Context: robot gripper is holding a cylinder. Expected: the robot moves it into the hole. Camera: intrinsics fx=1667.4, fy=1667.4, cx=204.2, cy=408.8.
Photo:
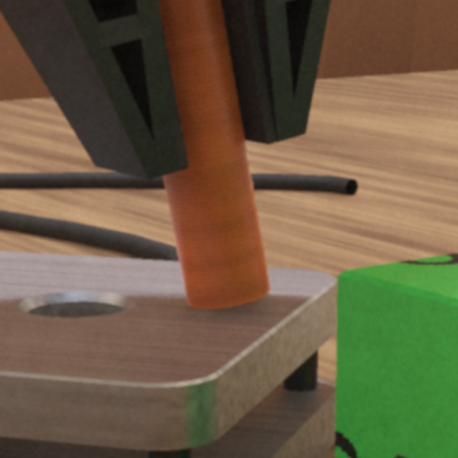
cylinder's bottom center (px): [228, 294]
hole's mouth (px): [76, 304]
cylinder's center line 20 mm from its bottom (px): [201, 146]
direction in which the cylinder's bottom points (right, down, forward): [0.18, 0.92, 0.34]
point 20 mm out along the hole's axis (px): [71, 152]
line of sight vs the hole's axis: 77.4°
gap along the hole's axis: 1.2 mm
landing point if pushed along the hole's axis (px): [228, 303]
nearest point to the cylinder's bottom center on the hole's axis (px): [76, 295]
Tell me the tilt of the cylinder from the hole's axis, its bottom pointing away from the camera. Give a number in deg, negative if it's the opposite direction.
+3.8
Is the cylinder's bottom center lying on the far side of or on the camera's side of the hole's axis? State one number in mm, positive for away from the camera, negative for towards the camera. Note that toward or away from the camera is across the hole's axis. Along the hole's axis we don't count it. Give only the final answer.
-1.2
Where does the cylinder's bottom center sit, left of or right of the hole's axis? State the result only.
right
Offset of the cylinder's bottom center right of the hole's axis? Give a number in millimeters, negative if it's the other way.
+20.1
